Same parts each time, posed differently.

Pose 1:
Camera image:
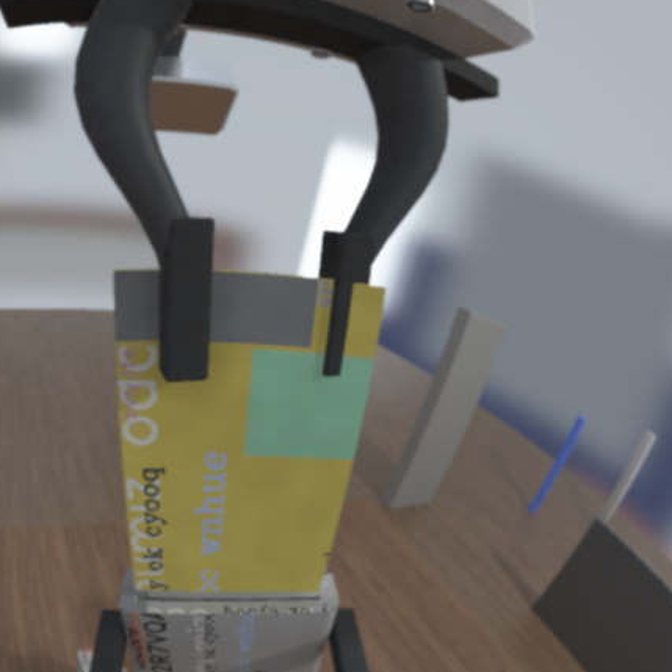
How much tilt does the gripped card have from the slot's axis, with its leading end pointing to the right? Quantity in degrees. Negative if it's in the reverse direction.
-2
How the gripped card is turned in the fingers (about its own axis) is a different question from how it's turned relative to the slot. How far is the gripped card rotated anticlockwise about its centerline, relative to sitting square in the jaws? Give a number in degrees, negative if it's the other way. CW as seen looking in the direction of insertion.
-14
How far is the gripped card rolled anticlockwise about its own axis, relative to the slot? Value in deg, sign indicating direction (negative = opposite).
1
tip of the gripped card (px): (228, 591)

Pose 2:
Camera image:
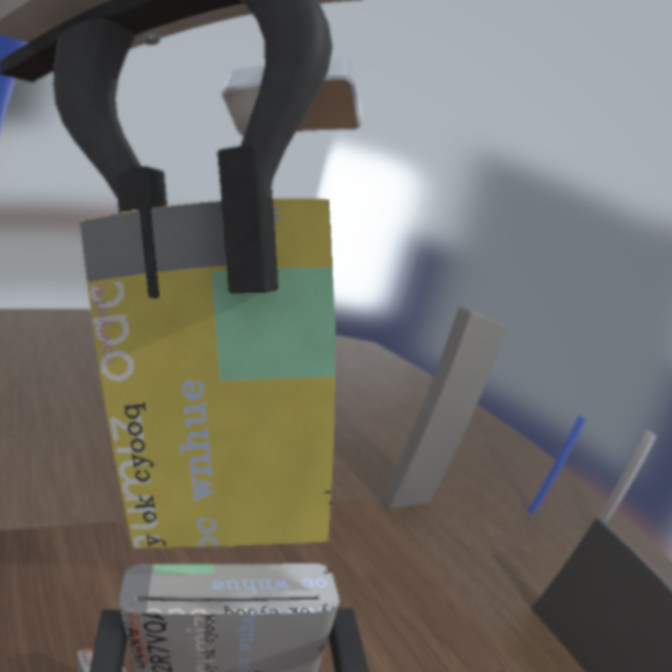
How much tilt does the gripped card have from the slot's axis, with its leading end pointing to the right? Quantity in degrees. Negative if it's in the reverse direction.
5
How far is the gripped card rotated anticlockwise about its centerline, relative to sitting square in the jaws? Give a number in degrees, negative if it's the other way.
21
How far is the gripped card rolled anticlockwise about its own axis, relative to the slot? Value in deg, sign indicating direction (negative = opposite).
-3
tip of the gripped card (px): (229, 545)

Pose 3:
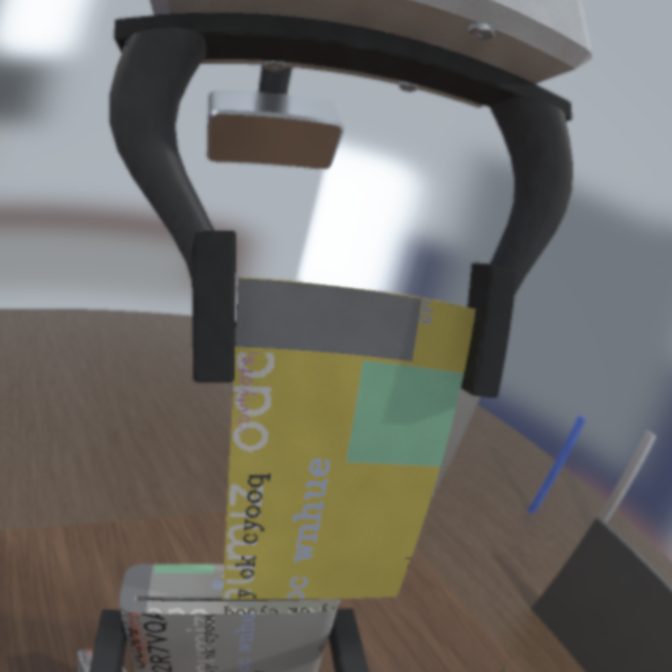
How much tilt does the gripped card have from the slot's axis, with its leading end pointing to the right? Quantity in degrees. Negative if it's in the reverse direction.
-1
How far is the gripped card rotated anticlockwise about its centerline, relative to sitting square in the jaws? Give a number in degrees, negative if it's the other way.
0
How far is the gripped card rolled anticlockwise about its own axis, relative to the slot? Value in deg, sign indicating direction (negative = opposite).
0
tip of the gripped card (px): (313, 598)

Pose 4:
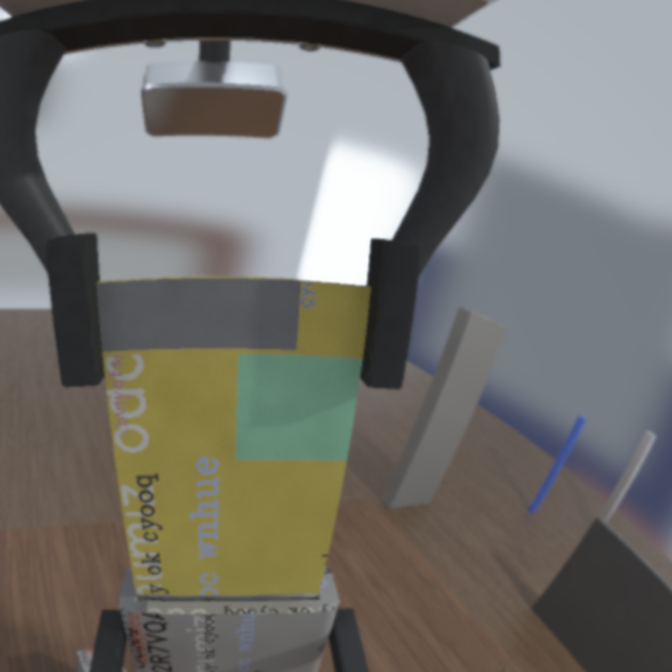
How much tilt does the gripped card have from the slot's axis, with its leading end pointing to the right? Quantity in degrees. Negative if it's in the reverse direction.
0
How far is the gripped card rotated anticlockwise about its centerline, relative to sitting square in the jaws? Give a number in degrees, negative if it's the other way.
0
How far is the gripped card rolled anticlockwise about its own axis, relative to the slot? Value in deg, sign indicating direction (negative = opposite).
0
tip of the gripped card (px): (228, 594)

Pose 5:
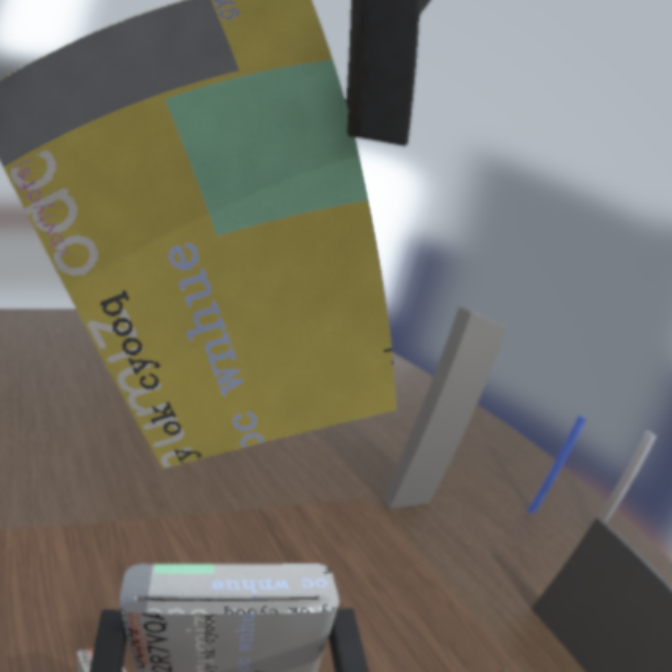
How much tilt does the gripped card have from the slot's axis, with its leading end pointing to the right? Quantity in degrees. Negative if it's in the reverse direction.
17
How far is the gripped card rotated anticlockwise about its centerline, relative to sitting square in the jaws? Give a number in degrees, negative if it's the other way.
2
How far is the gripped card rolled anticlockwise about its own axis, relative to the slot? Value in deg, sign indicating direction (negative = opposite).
-1
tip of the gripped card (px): (277, 438)

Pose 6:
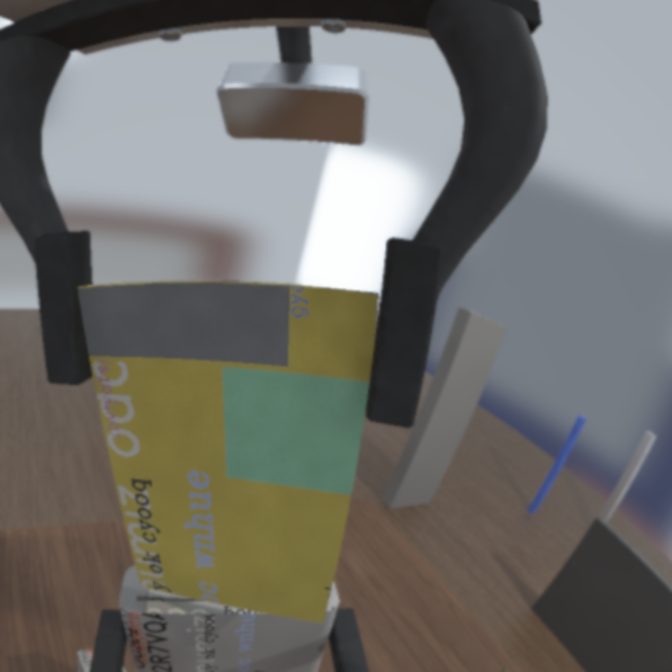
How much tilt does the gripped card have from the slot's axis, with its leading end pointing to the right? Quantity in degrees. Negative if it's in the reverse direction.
2
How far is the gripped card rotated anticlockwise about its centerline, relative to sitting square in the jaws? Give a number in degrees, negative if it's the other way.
0
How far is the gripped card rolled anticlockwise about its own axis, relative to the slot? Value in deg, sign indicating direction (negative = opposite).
-17
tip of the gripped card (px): (228, 605)
